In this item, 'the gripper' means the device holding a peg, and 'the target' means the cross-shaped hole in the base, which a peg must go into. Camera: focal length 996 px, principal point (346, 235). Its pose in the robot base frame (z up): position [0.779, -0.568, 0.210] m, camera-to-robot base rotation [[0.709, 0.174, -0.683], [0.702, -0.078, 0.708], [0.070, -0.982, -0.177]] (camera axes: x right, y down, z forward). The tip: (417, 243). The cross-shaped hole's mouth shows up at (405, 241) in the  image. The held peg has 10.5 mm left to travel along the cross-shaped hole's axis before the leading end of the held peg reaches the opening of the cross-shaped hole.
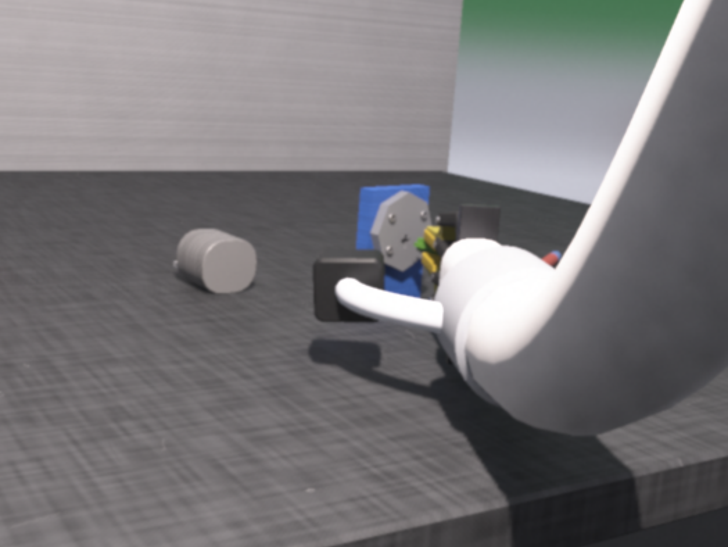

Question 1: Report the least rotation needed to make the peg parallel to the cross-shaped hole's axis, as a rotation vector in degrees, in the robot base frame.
[0, 0, 0]
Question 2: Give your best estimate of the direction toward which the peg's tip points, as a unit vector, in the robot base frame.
[-1.00, 0.02, -0.01]
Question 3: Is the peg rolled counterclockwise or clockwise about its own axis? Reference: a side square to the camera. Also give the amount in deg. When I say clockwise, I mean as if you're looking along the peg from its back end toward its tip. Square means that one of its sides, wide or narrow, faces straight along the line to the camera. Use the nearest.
Unclear from this view: probably between 5° counterclockwise and 46° counterclockwise. A closer look or another angle would help.
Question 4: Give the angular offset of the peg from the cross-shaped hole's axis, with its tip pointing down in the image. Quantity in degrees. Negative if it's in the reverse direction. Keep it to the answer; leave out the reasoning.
0
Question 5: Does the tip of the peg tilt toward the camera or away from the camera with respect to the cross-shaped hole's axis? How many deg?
Hard to tell from this view: probably between 3° toward and 26° away. A closer look or another angle would help.
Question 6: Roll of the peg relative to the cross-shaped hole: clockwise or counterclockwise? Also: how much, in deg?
Unclear from this view: probably between 36° clockwise and 5° counterclockwise. A closer look or another angle would help.
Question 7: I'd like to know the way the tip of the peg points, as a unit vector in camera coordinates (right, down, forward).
[-0.69, -0.17, 0.70]
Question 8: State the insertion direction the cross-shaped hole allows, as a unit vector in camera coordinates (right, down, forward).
[-0.69, -0.18, 0.70]
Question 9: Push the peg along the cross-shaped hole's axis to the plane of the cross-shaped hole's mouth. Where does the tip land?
(406, 240)
